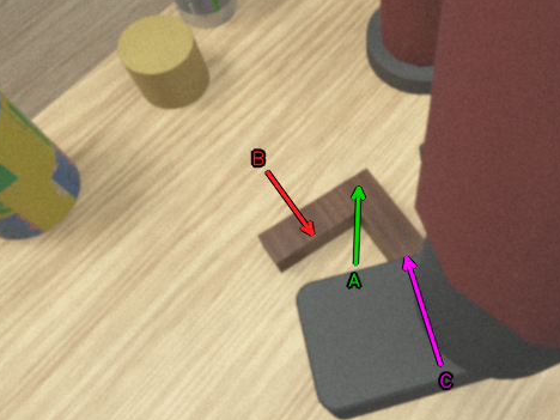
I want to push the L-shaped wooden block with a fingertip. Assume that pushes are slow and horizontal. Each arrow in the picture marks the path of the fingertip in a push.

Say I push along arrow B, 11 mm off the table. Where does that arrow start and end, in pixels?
From [267, 172] to [311, 233]

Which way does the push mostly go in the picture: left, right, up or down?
down

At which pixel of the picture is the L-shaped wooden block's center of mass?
[360, 233]

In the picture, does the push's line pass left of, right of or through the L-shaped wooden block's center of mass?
Left of it

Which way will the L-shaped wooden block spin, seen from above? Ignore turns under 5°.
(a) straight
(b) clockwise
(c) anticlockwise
c
